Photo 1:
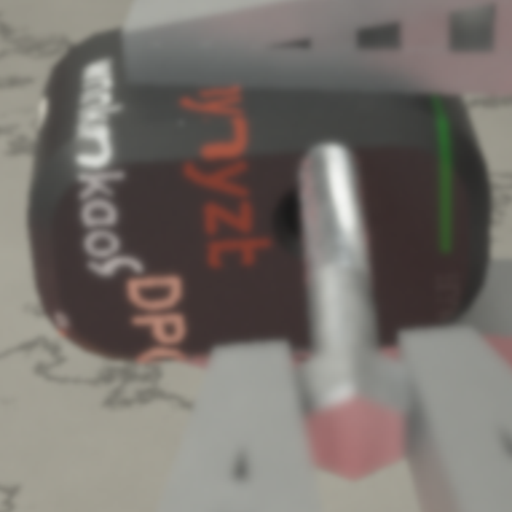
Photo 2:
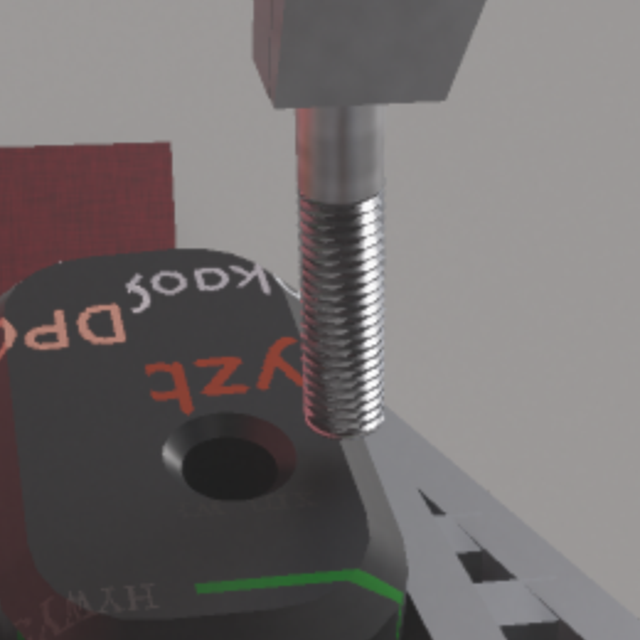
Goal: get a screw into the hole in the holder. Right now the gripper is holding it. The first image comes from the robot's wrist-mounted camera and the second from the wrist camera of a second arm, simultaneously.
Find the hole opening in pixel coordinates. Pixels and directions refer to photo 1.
[319, 221]
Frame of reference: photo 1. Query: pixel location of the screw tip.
[328, 168]
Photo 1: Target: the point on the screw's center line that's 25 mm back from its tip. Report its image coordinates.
[351, 411]
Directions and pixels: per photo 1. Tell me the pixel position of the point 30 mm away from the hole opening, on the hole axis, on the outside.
[364, 501]
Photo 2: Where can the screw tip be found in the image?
[343, 417]
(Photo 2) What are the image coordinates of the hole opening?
[229, 455]
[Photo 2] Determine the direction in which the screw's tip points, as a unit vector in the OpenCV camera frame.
[0.15, 0.83, 0.54]
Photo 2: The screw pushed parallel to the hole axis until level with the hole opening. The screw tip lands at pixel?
[341, 452]
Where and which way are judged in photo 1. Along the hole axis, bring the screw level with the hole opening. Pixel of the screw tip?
[325, 151]
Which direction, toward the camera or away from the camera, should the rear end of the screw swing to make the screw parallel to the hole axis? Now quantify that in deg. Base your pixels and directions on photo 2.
toward, 1°
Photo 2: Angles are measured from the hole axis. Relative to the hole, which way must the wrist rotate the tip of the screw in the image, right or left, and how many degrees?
Left, 4 degrees
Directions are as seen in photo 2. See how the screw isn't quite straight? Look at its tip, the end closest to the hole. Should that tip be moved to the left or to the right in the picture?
Left
